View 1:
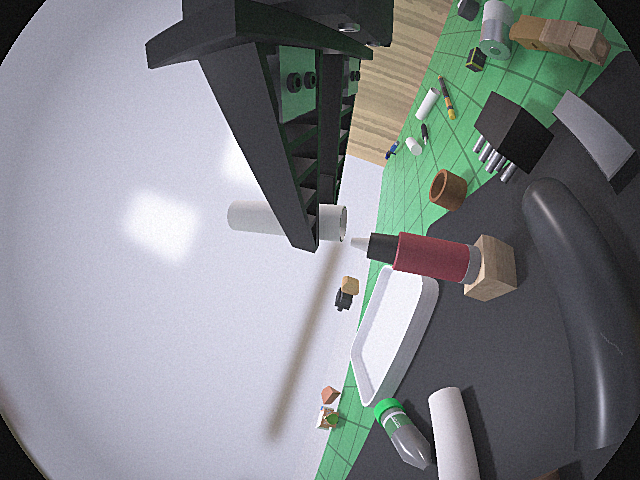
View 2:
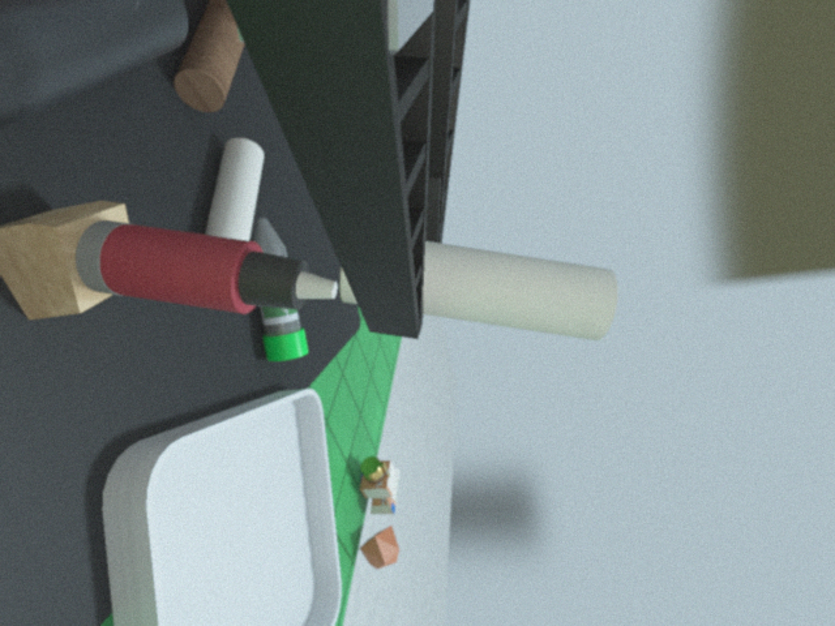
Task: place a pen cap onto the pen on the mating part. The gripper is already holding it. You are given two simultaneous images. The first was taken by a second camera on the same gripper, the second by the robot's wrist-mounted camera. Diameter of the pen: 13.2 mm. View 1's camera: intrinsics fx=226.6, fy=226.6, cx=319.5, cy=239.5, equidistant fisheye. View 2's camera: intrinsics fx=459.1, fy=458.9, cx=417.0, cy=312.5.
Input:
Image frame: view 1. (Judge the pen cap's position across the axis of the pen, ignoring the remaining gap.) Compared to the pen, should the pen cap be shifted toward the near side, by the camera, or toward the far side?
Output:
Toward the far side, 5.0 mm.
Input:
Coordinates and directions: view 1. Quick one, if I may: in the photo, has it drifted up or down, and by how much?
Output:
Up, 7.2 mm
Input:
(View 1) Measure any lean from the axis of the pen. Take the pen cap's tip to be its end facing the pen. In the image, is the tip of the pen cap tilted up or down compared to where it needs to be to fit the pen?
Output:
up
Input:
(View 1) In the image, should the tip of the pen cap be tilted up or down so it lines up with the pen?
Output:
down
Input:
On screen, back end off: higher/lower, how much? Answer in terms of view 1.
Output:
Lower, 5°
